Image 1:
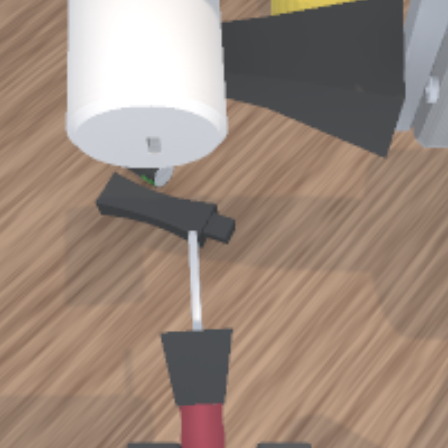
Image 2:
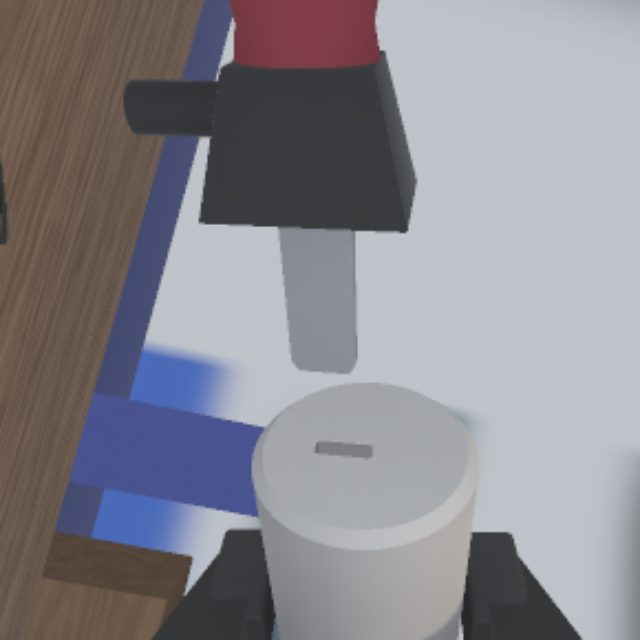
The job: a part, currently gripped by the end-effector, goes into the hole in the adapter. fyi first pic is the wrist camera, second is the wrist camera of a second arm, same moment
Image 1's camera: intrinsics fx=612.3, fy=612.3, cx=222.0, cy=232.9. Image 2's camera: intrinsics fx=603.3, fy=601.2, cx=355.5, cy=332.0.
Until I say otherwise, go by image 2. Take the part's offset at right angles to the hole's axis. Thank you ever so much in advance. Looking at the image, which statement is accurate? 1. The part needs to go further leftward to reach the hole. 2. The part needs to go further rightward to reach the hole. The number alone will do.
2
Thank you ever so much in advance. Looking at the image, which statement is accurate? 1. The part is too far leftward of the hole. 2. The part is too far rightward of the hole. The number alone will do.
1
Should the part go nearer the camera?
No
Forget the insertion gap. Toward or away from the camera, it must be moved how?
Away from the camera
